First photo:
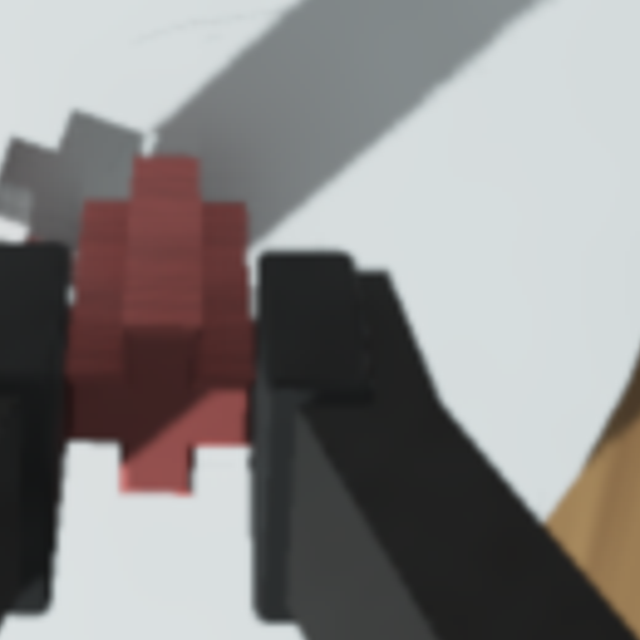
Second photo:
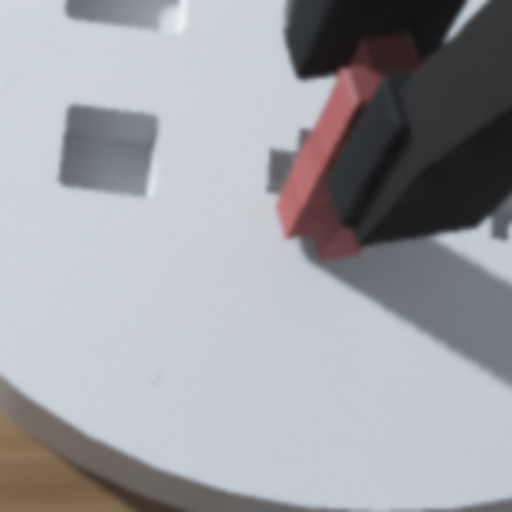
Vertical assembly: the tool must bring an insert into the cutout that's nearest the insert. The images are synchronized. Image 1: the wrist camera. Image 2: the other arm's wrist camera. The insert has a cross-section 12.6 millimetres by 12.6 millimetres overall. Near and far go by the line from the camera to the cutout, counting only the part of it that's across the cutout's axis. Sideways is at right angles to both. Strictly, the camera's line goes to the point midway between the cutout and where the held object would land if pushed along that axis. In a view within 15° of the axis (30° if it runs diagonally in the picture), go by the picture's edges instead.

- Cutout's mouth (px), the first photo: [84, 203]
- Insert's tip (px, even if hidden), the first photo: [164, 228]
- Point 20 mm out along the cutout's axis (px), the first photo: [73, 302]
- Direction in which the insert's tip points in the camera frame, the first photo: [0.03, -0.22, 0.98]
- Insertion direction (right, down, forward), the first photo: [0.03, -0.22, 0.98]
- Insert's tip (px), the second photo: [325, 217]
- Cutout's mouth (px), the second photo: [321, 177]
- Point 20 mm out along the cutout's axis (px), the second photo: [362, 99]
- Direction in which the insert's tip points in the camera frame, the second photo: [0.00, 0.36, 0.93]
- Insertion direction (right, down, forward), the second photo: [0.00, 0.36, 0.93]
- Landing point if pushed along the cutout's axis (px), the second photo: [323, 221]
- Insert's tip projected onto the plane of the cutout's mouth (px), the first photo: [164, 223]
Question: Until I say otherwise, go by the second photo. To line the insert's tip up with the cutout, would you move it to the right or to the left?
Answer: Left
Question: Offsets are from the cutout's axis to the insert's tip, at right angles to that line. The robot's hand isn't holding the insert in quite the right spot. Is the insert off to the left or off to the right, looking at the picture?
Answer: It's off to the right.
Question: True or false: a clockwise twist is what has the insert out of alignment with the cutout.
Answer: False
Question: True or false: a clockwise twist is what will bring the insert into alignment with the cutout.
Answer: True
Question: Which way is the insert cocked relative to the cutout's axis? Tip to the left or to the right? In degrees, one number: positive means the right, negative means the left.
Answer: 0
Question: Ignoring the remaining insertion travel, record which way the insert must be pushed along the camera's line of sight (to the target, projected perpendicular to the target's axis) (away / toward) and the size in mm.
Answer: Away, 5.8 mm
